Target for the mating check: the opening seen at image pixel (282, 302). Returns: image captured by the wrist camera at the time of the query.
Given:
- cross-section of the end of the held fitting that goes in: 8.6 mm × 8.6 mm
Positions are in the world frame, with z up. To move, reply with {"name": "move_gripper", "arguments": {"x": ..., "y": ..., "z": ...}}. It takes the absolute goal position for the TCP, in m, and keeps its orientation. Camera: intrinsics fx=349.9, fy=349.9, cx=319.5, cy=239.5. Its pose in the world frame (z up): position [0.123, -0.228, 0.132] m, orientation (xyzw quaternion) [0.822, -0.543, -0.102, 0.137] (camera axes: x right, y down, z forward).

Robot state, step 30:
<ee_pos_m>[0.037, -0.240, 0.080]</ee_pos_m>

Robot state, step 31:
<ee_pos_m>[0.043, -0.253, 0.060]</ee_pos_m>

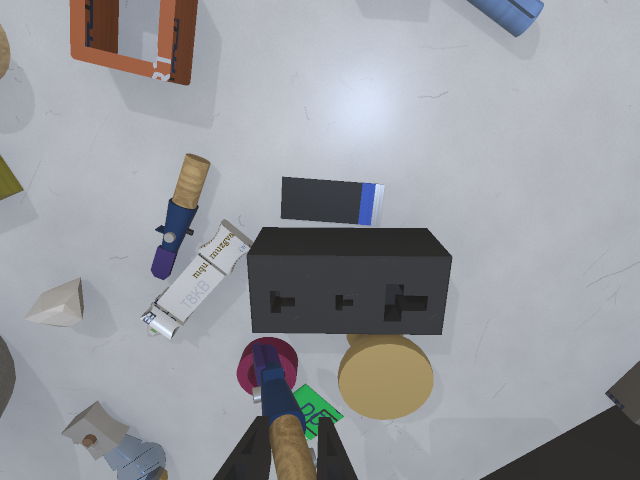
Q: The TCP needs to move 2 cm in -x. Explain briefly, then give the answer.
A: Now at [0.043, -0.253, 0.060]
Move by [-0.020, 0.000, 0.000]
x: 0.043 - 0.020 = 0.023
y: -0.253 + 0.000 = -0.253
z: 0.060 + 0.000 = 0.060
Answer: {"name": "move_gripper", "arguments": {"x": 0.023, "y": -0.253, "z": 0.060}}
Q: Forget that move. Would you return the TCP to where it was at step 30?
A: {"name": "move_gripper", "arguments": {"x": 0.037, "y": -0.240, "z": 0.080}}
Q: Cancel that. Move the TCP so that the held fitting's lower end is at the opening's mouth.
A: {"name": "move_gripper", "arguments": {"x": 0.057, "y": -0.254, "z": 0.048}}
